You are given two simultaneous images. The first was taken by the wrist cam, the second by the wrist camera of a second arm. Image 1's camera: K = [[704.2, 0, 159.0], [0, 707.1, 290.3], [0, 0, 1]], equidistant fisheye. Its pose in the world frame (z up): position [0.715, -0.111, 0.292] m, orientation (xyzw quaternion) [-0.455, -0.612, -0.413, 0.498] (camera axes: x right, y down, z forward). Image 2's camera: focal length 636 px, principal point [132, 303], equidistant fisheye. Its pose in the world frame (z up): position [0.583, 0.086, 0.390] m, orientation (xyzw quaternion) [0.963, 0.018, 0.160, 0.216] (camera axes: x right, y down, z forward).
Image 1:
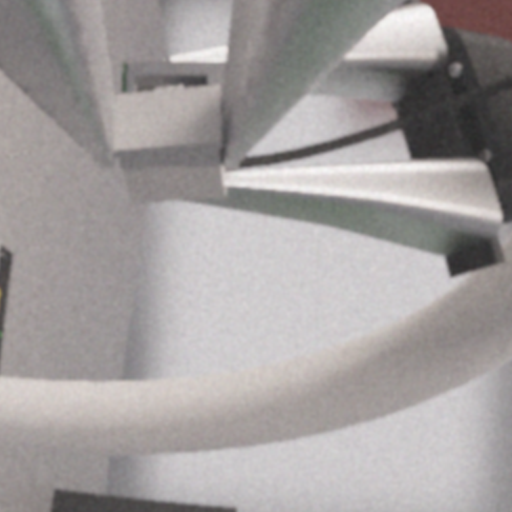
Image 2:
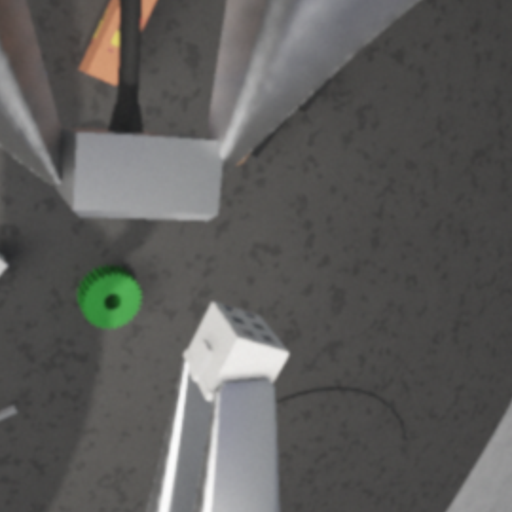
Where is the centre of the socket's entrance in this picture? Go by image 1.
[171, 99]
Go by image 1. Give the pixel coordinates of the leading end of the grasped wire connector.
[179, 174]
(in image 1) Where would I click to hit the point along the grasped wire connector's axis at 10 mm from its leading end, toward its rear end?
[172, 141]
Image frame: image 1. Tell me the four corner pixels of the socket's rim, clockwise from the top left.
[134, 75], [207, 74], [209, 124], [134, 124]
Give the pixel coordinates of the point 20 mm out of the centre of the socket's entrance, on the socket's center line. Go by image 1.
[171, 58]
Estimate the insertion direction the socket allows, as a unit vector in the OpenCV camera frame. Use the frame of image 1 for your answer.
[0.02, 0.24, 0.97]
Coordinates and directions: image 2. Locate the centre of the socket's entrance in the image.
[121, 205]
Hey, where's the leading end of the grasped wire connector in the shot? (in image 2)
[250, 325]
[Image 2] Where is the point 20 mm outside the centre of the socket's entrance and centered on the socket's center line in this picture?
[115, 294]
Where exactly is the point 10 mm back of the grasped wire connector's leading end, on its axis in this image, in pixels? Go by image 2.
[232, 360]
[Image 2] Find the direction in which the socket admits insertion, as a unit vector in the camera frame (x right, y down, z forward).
[0.06, -0.95, -0.29]
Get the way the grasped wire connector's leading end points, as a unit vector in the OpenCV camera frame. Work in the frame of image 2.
[0.38, -0.86, -0.34]
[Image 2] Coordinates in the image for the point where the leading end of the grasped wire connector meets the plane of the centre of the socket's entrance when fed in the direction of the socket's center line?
[263, 212]
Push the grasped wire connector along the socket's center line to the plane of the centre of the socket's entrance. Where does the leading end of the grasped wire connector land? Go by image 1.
[178, 218]
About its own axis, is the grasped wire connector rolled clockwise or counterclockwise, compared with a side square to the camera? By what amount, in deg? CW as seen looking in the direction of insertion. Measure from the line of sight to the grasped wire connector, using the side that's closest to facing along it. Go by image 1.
10° clockwise
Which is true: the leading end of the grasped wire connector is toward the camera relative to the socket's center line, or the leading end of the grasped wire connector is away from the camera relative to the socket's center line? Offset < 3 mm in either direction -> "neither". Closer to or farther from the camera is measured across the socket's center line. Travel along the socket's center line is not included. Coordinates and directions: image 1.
Toward
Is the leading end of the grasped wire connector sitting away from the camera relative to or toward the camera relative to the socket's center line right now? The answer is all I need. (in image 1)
Toward
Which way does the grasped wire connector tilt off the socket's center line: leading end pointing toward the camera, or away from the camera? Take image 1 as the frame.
Toward
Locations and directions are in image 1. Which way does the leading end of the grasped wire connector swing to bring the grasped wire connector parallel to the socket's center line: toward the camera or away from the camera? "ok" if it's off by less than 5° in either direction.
Away
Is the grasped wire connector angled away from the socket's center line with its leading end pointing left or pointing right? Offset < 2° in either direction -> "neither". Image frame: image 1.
Right
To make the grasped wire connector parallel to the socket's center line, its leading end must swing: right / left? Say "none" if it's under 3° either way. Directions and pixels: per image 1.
Left
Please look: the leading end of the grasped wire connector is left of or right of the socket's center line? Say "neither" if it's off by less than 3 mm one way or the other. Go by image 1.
neither
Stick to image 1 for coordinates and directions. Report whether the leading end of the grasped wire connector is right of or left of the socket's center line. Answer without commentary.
Right
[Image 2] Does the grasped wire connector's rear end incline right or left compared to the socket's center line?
Left
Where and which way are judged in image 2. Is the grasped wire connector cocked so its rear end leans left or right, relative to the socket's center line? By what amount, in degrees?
19° left
